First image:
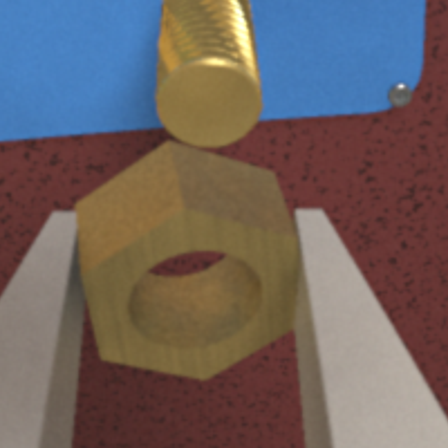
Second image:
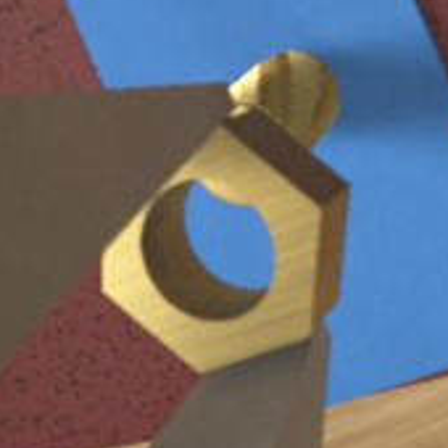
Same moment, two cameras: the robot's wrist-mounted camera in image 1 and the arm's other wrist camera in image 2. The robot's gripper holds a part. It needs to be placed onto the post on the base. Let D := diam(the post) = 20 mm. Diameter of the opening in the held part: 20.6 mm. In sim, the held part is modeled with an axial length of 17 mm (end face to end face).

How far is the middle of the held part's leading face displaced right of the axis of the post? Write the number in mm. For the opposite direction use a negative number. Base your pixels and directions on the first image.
-5.2
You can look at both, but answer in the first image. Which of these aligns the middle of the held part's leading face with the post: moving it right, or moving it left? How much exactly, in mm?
5.2 mm right
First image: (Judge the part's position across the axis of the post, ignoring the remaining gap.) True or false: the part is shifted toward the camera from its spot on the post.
False
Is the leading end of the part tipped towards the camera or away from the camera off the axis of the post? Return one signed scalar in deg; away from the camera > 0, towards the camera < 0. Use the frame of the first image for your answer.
-0.2
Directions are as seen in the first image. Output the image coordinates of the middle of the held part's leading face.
(180, 230)
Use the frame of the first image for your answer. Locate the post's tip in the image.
(209, 106)
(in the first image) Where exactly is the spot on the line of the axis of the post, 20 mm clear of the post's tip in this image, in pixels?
(211, 171)
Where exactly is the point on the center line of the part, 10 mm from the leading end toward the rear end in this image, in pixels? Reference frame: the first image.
(189, 271)
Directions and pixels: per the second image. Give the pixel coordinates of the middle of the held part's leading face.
(246, 224)
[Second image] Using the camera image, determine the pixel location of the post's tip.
(238, 155)
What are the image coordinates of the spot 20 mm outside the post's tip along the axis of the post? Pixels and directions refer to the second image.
(201, 193)
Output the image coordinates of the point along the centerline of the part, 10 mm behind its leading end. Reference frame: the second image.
(223, 239)
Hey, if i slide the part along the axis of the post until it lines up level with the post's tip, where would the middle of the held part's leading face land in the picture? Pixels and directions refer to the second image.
(288, 170)
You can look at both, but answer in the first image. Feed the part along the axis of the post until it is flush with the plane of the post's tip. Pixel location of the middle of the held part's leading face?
(181, 142)
